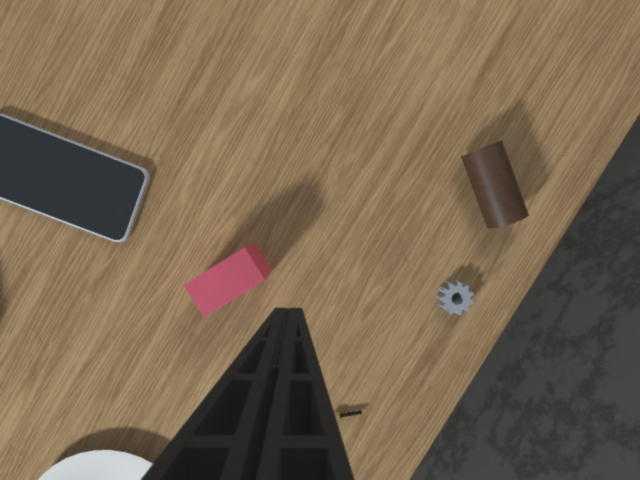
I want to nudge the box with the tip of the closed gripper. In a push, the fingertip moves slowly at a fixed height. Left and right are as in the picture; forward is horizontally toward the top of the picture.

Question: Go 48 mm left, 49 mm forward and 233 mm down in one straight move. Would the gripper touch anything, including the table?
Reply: Yes
